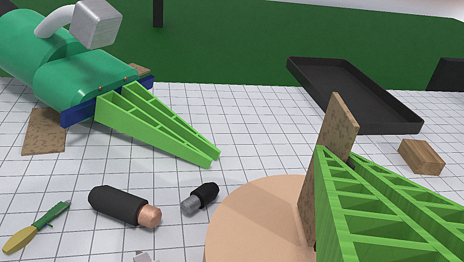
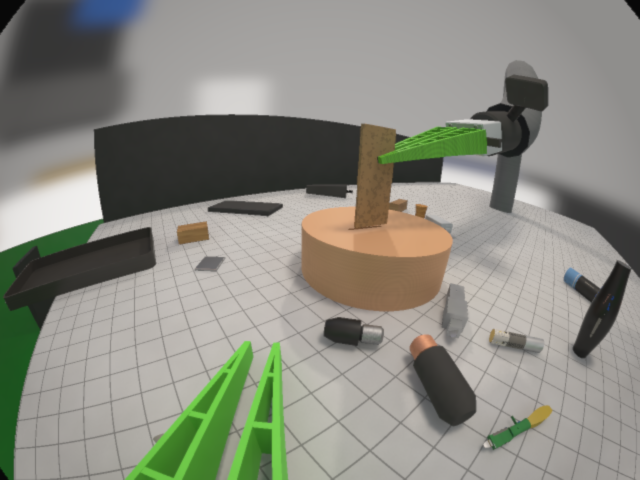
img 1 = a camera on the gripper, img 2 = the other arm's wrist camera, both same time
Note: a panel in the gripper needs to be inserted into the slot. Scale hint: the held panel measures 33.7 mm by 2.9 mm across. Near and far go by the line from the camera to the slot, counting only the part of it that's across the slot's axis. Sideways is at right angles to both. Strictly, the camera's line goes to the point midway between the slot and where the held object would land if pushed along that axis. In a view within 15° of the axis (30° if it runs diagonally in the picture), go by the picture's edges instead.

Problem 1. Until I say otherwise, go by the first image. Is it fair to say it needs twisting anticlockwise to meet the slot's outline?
No
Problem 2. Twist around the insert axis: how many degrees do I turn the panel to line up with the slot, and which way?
4°, clockwise
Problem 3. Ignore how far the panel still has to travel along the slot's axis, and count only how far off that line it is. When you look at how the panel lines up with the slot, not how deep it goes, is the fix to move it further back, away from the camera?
Yes
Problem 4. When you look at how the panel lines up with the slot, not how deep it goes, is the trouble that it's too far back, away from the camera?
No
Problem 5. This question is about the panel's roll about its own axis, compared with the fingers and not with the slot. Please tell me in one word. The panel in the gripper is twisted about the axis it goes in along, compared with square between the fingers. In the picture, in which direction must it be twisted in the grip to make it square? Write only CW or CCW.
CW
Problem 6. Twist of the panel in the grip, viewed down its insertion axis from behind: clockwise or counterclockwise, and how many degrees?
Counterclockwise 4°
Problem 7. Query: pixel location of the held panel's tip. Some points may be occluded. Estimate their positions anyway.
[304, 224]
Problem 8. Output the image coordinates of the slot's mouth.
[312, 228]
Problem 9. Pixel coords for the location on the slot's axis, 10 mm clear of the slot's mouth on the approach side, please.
[316, 217]
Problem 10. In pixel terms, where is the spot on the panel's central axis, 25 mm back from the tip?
[315, 193]
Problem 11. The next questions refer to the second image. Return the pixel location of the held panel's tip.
[371, 225]
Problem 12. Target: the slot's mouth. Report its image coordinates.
[365, 227]
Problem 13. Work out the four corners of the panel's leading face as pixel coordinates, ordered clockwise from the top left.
[353, 227], [384, 223], [387, 223], [355, 228]
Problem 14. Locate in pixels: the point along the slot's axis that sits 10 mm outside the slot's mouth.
[366, 216]
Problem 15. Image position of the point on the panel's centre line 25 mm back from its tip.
[374, 195]
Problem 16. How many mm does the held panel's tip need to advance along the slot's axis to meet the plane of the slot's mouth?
3.9 mm
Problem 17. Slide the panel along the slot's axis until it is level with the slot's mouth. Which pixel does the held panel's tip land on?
[370, 229]
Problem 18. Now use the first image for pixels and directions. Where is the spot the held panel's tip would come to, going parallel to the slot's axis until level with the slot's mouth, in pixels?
[302, 228]
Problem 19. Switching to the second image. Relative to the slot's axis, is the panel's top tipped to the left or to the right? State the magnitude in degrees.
0 deg
